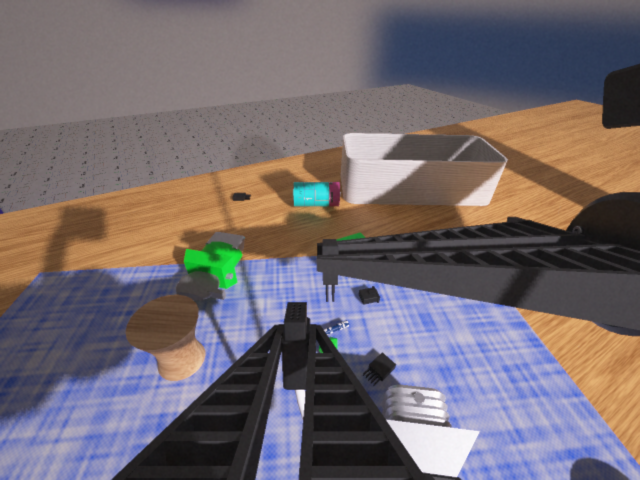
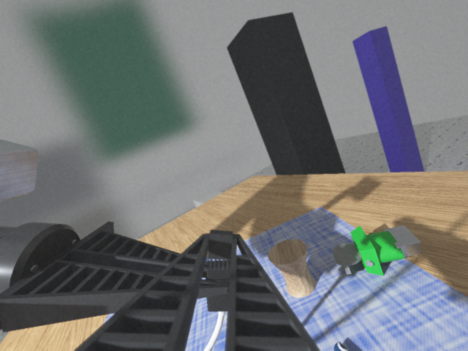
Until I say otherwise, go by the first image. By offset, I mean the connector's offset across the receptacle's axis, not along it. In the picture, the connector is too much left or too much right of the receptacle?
Too much right
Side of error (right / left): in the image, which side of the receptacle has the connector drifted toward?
Right
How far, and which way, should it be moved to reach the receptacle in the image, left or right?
14.5 mm left
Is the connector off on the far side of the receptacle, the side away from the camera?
Yes
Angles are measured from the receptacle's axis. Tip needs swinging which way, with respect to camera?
Away from the camera.
